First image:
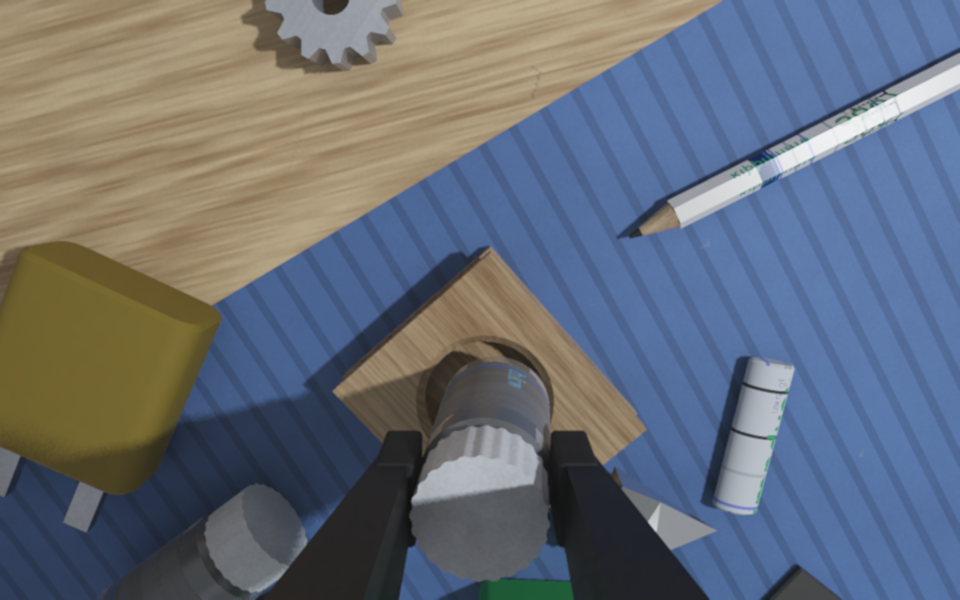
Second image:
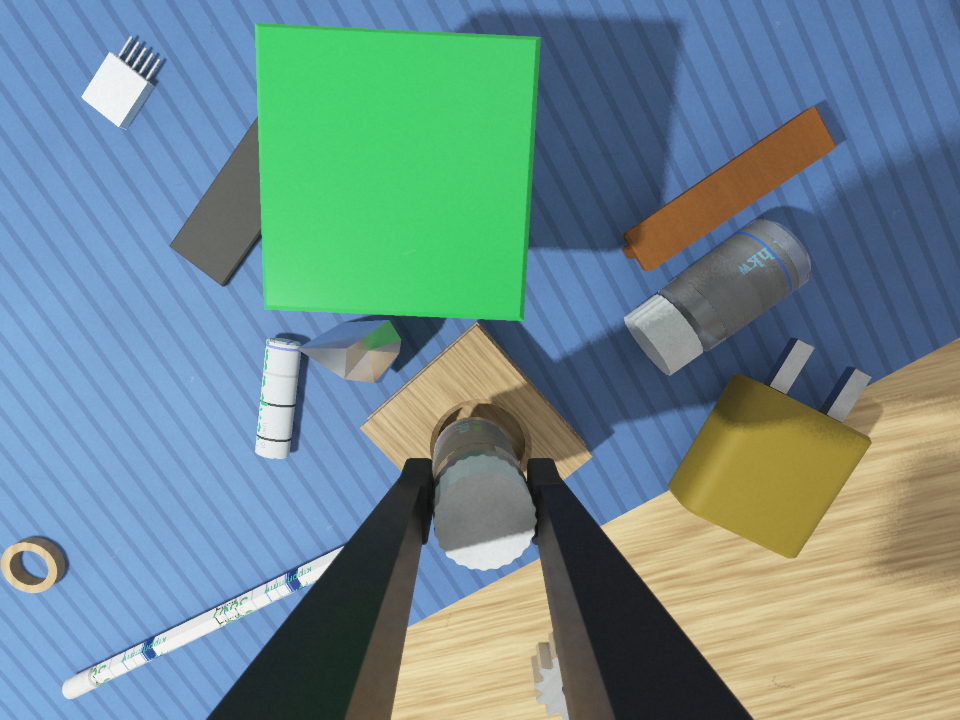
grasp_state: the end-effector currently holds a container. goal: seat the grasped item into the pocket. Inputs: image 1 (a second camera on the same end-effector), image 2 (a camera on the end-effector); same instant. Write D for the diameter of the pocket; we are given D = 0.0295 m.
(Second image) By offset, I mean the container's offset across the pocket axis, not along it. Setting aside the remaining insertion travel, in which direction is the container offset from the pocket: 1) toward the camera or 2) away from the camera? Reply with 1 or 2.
2
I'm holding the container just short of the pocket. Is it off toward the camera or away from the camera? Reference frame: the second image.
It's off away from the camera.
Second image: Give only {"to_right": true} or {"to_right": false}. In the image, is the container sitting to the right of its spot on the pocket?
{"to_right": false}
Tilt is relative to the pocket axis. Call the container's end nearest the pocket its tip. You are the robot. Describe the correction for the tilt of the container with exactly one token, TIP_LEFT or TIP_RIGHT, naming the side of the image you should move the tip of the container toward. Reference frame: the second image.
TIP_RIGHT
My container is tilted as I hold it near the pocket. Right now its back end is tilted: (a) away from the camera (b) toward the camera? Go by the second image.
b
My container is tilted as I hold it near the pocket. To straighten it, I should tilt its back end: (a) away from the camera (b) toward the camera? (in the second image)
a
